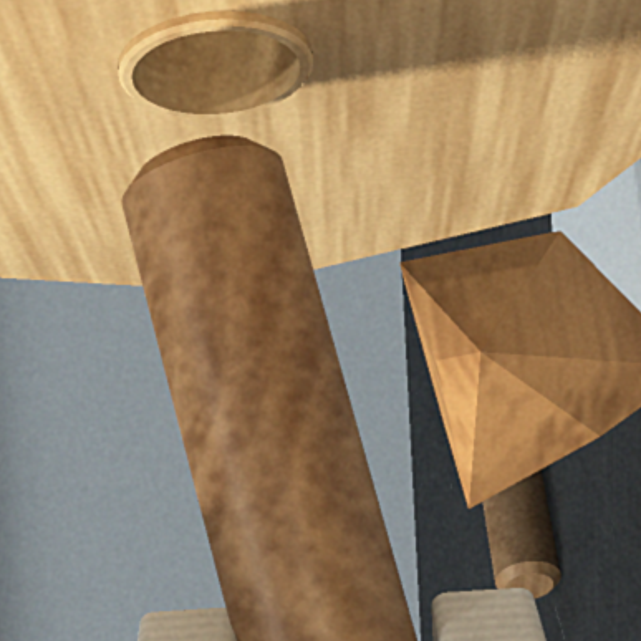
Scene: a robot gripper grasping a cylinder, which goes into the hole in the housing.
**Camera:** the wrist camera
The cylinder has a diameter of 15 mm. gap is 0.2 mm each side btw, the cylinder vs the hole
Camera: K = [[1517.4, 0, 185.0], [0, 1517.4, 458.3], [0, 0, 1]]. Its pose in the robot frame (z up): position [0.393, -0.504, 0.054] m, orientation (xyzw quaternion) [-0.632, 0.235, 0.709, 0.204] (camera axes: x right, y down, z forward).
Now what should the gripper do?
Tilt the cylinder's back end 11° left and 4° towards the camera, pivoting on its leading end. Move the cylinder 2.2 mm right. Then push it straight in.
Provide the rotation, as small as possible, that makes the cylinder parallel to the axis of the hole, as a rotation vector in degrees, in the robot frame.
[-10, 4, 4]
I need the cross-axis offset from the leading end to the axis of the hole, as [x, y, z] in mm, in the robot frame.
[0.0, 0.0, -2.2]
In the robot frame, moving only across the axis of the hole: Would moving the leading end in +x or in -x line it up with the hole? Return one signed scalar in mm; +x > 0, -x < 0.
0.0
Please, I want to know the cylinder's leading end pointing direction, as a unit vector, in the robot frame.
[0.44, 0.88, 0.19]
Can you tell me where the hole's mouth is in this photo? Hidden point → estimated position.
(215, 74)
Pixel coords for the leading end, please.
(196, 163)
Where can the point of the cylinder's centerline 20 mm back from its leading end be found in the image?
(253, 372)
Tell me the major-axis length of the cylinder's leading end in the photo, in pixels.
121
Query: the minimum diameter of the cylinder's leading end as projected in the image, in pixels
44
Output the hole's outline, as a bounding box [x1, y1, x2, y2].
[131, 30, 299, 114]
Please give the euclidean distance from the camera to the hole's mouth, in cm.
14.3 cm
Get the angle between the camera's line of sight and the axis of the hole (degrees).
62
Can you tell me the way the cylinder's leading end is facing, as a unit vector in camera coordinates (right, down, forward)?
[-0.25, -0.95, 0.19]
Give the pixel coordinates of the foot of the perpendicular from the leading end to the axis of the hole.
(221, 161)
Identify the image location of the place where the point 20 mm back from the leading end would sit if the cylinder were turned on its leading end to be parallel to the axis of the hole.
(208, 375)
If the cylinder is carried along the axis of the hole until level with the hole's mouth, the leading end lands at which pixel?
(191, 76)
